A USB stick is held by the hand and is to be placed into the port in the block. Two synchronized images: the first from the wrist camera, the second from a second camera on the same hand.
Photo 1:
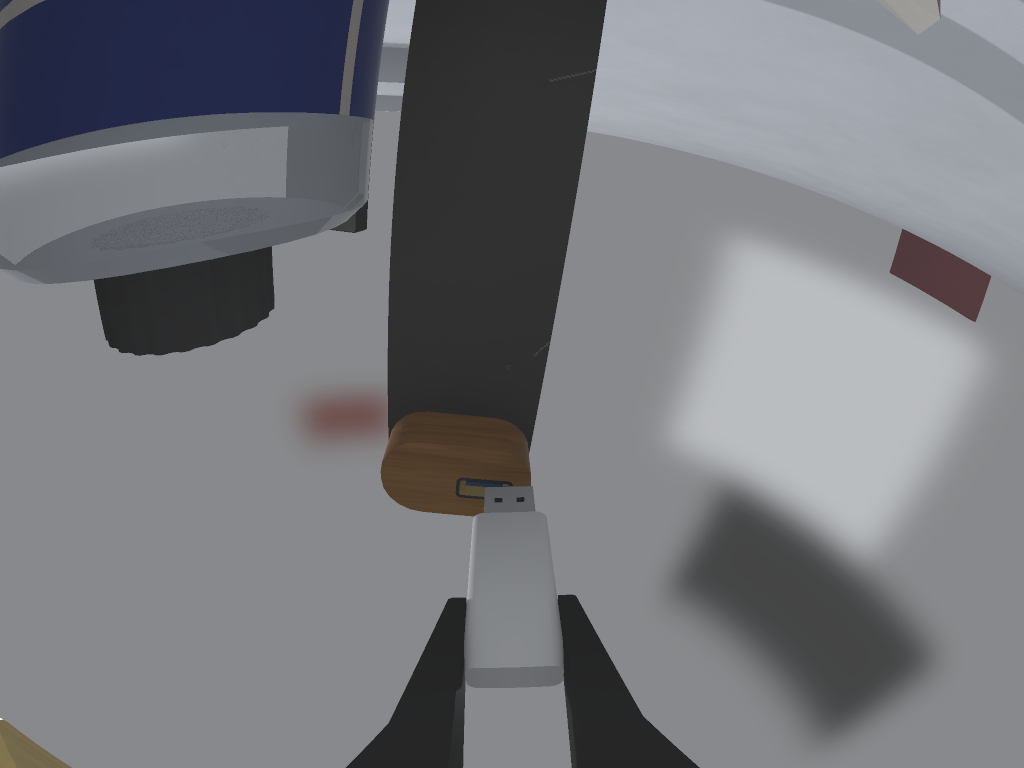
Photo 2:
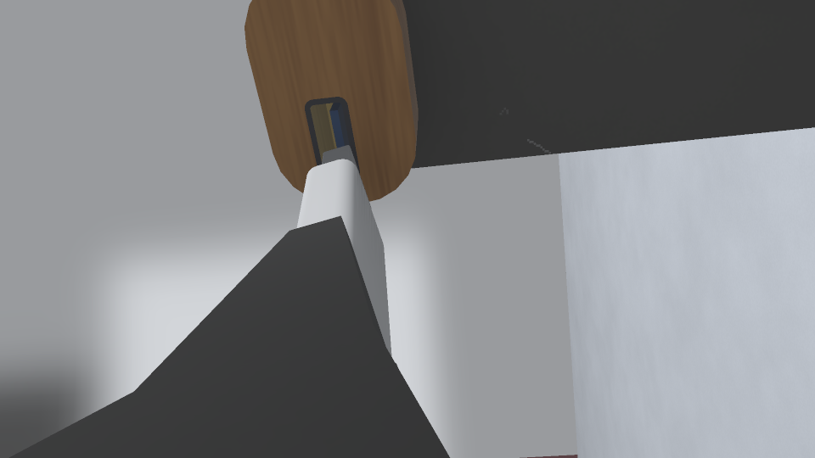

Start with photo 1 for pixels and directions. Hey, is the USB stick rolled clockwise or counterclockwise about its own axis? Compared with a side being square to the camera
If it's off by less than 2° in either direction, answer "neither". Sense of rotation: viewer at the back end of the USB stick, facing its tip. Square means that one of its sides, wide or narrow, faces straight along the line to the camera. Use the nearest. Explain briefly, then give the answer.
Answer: Across its tip, its midline runs from [485, 493] to [532, 492]
Square to the camera, that would run from [485, 493] to [532, 492]
So it's rolled about 0°
=> neither
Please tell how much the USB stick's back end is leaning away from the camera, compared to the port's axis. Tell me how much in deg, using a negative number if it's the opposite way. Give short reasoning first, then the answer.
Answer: If it were straight, the USB stick would be seen about 43° from end-on
It's seen about 36° from end-on
Its back end leans 43 - 36 = 7° toward the camera, so its tip points away from the camera
=> -7
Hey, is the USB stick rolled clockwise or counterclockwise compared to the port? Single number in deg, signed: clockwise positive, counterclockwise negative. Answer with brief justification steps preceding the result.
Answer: Across its tip, its midline runs from [485, 493] to [532, 492]
Matched to the port, that would run from [485, 491] to [532, 495]
So it's rolled about 8° counterclockwise
=> -8
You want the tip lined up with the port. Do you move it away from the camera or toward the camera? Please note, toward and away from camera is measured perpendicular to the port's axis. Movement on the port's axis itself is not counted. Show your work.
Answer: Photo 1: tip at [509, 493], port at [484, 489]
Photo 2: tip at [347, 180], port at [332, 140]
Let g be the gap along the axis, d the offset away from photo 1's camera, and s the offset to the right in photo 1
s ≈ 6.4 mm
In photo 1 it looks 0.8 mm out along the axis: 0.68 g + 0.73 d - 0.03 s = 0.8
In photo 2 it looks 4.6 mm across the axis (right is positive): -0.8 d + 0.6 s = 4.6
Solving: g = 2.5 mm, d = -0.9 mm
=> Away
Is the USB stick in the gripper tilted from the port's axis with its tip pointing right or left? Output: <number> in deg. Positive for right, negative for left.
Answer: +1
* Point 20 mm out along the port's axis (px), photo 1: [483, 548]
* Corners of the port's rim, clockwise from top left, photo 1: [460, 480], [509, 484], [507, 498], [458, 494]
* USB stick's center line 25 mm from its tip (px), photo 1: [511, 563]
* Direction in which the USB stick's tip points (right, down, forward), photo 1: [-0.02, -0.39, 0.92]
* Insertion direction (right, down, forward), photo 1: [-0.04, -0.49, 0.87]
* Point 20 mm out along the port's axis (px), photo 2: [311, 196]
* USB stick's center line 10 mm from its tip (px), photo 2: [346, 206]
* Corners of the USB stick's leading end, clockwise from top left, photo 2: [322, 151], [349, 144], [371, 208], [346, 215]
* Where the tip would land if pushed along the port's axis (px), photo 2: [349, 174]
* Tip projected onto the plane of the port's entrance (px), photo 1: [508, 486]
